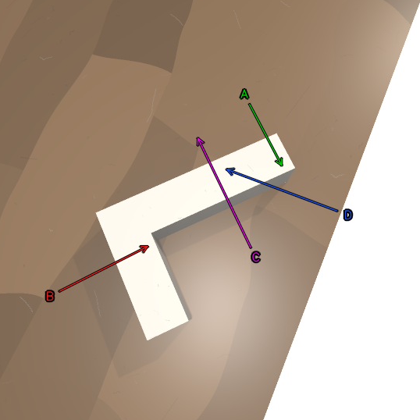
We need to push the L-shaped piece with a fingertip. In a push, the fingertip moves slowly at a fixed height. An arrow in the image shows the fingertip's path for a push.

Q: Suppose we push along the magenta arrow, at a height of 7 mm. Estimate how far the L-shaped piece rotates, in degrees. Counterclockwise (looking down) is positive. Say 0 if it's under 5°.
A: 48

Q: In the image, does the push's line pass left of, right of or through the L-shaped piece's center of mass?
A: Right of it

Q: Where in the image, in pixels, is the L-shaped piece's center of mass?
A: (184, 223)

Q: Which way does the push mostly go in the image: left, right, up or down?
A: up

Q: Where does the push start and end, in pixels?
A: From (250, 247) to (197, 138)
